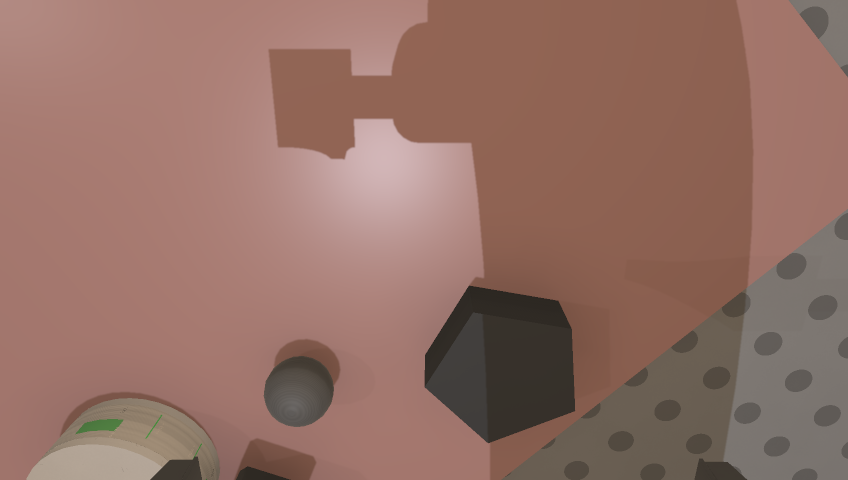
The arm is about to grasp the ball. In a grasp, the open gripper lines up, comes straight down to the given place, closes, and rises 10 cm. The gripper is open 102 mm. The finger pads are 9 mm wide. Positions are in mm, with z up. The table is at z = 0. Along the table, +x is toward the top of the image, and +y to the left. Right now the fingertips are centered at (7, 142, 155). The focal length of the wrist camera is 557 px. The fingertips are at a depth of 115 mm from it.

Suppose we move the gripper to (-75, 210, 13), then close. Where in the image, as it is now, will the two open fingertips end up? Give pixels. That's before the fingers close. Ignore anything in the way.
(197, 385) and (401, 386)

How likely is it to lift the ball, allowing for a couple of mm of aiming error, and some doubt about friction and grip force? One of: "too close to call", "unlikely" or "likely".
likely

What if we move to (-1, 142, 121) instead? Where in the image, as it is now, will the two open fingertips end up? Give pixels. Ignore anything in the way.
(253, 401) and (633, 402)

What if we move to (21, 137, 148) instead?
(227, 395) and (713, 396)

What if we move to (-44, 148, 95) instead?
(272, 456) and (571, 457)
